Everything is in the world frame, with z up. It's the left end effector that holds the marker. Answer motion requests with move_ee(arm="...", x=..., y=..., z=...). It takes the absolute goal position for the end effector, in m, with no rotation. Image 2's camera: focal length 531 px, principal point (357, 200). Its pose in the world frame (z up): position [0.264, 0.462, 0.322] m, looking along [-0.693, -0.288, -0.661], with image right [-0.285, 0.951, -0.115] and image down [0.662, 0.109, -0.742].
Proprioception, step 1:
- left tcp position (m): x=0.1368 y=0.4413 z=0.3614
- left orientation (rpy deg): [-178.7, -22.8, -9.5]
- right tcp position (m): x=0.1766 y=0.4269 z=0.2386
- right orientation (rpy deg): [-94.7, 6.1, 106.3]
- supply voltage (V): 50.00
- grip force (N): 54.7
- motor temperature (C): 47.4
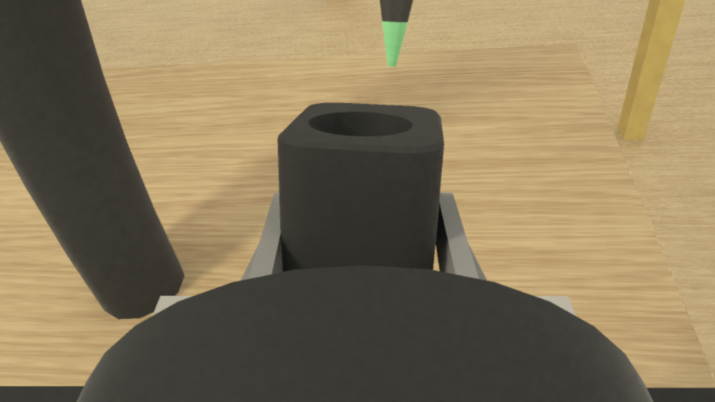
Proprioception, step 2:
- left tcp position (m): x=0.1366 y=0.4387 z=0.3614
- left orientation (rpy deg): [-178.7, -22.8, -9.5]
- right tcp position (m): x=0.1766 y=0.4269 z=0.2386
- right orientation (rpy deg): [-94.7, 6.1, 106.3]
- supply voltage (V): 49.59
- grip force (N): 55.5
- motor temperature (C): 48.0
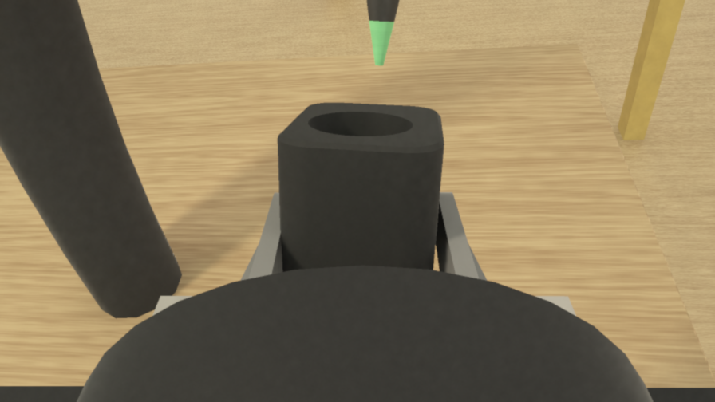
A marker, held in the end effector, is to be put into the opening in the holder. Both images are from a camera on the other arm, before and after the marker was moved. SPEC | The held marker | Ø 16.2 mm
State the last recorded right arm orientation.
[-94.7, 6.1, 106.3]
